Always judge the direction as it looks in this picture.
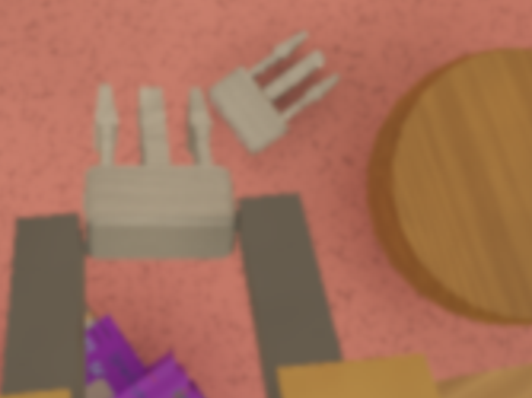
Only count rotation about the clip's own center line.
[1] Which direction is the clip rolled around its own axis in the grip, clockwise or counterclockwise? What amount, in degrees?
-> 8.0° clockwise
